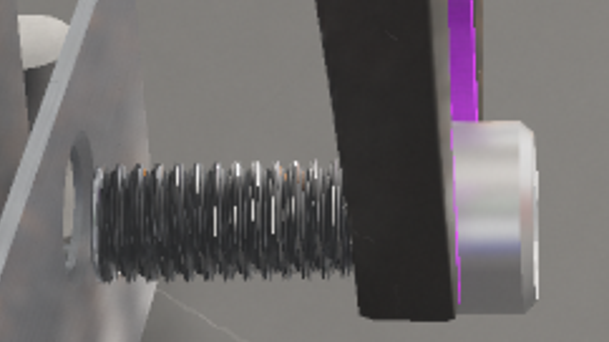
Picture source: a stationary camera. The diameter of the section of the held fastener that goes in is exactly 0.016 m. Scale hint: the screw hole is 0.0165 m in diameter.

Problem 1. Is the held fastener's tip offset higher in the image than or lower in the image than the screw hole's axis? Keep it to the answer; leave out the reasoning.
lower
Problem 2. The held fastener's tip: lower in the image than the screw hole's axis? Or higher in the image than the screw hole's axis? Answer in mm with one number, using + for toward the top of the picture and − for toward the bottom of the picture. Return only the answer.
-1.7
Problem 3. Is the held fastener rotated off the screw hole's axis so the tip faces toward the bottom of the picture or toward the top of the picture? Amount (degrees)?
2.6° down
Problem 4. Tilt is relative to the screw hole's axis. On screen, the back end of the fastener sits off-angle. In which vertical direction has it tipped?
Up
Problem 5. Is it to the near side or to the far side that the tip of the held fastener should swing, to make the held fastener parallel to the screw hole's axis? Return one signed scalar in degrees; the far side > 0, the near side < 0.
3.4
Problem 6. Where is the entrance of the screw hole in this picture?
(79, 209)
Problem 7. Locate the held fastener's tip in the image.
(97, 223)
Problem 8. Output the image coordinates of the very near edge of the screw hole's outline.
(66, 209)
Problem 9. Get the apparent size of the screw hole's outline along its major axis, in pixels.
127
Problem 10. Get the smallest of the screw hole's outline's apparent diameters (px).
25
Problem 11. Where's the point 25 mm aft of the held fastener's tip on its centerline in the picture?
(288, 220)
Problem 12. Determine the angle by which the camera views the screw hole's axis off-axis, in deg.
78.6
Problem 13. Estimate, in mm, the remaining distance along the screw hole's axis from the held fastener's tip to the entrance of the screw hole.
2.2 mm
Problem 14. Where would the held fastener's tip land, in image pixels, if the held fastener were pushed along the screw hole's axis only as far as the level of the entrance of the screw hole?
(80, 223)
